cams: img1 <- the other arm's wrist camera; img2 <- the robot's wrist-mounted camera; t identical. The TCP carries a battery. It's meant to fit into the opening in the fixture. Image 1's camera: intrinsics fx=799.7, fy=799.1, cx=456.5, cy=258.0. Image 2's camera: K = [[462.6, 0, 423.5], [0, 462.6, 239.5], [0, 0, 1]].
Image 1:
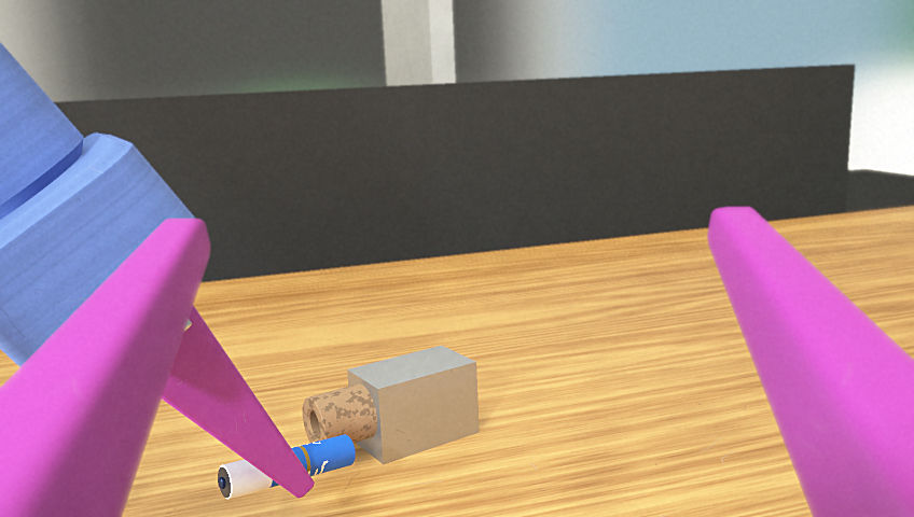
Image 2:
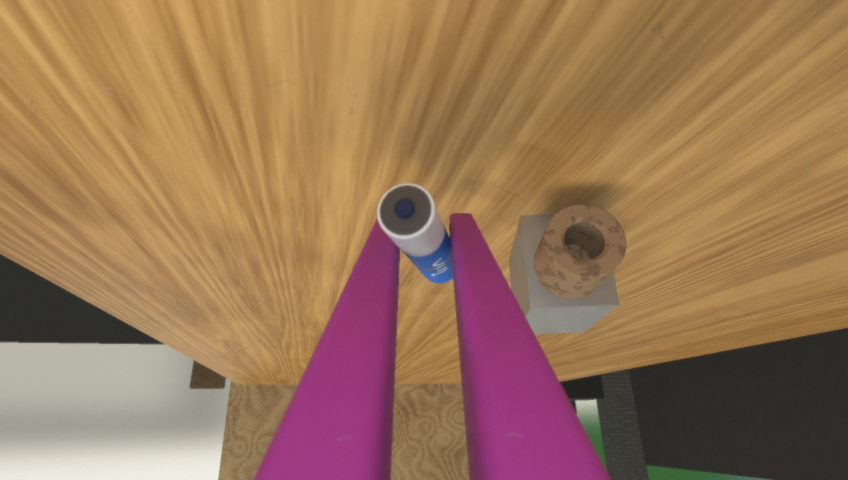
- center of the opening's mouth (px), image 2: [585, 239]
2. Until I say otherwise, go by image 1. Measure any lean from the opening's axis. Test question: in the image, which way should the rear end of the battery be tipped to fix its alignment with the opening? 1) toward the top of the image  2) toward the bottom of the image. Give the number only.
2
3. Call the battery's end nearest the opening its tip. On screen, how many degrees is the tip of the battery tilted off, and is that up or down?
3°, down
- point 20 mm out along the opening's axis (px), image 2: [605, 208]
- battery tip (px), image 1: [348, 449]
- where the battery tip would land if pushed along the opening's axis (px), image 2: [440, 269]
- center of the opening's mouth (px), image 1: [313, 425]
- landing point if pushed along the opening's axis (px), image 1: [358, 446]
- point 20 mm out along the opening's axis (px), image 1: [263, 439]
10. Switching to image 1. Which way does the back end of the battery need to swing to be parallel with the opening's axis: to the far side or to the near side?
far side
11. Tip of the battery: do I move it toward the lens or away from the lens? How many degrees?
Toward the lens, 7°
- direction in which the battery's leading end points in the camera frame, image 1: [0.78, -0.08, 0.62]
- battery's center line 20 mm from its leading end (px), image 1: [294, 463]
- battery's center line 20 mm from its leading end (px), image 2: [427, 244]
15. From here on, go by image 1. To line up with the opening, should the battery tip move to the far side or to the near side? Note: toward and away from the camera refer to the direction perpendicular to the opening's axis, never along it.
far side
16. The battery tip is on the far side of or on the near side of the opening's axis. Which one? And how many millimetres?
39 mm to the near side
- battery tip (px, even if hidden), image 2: [440, 264]
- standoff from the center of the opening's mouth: 4 mm
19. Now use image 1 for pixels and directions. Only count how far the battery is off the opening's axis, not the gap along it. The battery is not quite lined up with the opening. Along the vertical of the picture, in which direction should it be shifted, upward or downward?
Upward
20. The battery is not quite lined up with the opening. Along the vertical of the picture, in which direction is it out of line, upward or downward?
Downward
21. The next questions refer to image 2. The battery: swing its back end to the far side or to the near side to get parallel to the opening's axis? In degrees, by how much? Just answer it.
7° to the far side
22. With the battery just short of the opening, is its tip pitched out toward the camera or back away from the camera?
Back away from the camera
